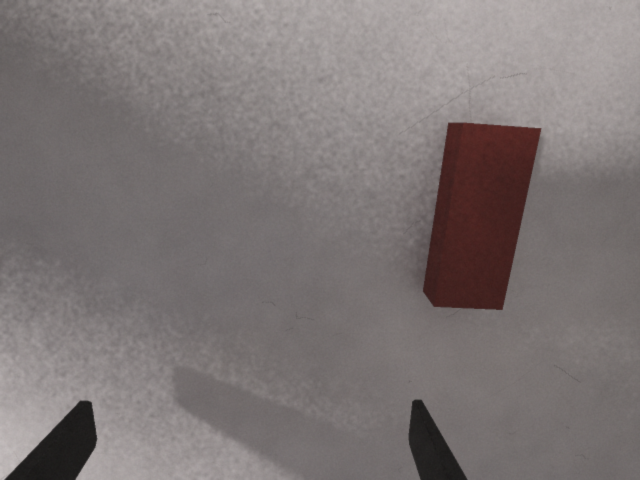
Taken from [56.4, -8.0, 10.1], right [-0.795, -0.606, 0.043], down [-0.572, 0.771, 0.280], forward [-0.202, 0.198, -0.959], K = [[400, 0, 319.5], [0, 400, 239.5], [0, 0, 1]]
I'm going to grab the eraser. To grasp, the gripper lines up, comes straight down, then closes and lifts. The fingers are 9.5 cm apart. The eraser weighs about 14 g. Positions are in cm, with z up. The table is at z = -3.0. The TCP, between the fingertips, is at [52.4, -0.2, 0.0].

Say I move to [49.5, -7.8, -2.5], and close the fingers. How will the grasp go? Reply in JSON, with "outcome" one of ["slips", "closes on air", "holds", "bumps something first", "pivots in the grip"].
{"outcome": "holds"}

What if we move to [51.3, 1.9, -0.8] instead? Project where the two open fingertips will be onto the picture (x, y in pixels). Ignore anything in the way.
[105, 460] and [389, 458]

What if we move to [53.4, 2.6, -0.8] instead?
[35, 445] and [327, 443]

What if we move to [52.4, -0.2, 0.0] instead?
[94, 420] and [410, 419]
